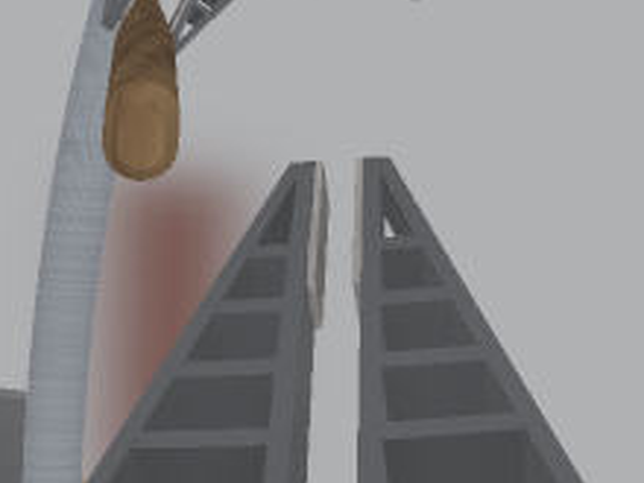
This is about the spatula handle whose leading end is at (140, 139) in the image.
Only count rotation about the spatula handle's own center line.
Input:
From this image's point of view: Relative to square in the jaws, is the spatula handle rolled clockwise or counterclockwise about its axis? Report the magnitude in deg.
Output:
28 degrees counterclockwise

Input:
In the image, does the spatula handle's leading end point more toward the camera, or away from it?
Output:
Toward

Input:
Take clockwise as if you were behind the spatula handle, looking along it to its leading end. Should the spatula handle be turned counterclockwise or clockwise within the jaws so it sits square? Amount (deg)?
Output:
28 degrees counterclockwise
